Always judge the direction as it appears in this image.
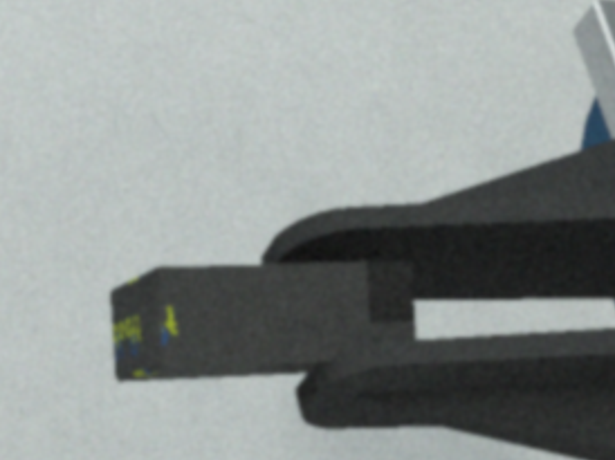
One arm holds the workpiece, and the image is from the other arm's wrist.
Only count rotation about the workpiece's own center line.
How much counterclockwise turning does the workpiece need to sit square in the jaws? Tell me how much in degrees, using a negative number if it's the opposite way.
23.4

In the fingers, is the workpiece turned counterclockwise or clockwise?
clockwise
